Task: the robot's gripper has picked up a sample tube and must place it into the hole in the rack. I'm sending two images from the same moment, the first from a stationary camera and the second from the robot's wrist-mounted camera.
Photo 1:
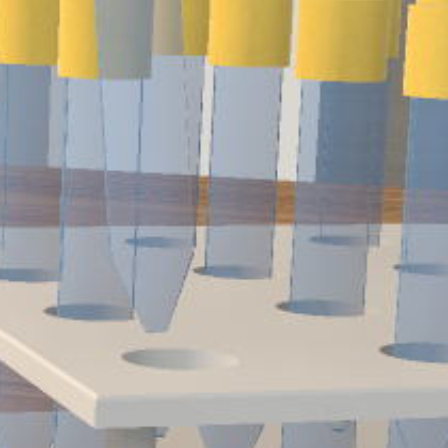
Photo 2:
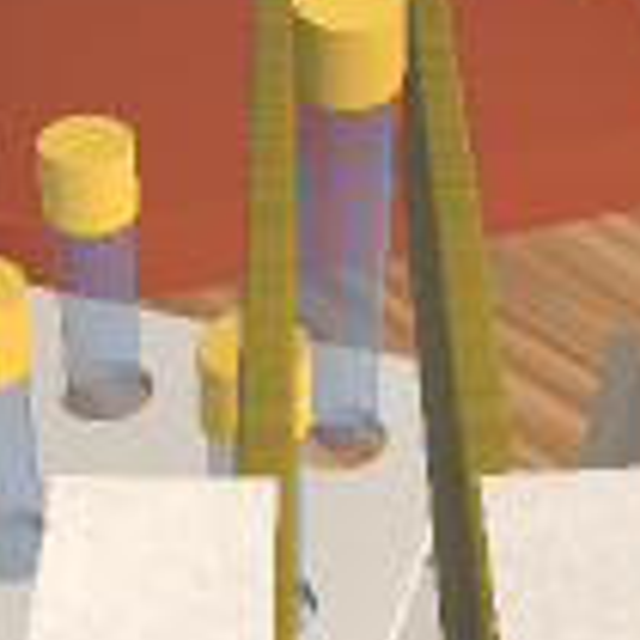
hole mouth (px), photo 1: [179, 359]
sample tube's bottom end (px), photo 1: [156, 331]
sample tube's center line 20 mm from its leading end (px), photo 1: [145, 139]
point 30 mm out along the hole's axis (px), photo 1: [193, 64]
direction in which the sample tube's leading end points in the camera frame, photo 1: [0.06, 0.99, 0.09]
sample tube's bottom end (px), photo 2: [335, 447]
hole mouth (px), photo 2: [335, 436]
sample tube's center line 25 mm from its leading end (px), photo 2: [340, 298]
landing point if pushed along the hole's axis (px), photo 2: [335, 461]
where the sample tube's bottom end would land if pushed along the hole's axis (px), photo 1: [155, 351]
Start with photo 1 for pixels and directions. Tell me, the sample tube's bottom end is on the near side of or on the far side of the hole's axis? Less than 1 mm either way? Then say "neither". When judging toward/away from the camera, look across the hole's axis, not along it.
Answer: far side
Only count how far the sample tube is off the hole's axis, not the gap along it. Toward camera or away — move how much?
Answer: 3.6 mm toward the camera.
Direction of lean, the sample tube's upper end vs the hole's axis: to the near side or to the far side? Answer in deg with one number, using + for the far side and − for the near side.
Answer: 6
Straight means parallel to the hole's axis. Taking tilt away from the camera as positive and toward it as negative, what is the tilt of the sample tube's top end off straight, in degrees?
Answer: +6°
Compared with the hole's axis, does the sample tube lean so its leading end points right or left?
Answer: right
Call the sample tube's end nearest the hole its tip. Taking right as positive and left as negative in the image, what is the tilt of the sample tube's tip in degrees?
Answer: 6°
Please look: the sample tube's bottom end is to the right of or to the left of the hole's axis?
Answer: left
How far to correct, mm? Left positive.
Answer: -2.5 mm
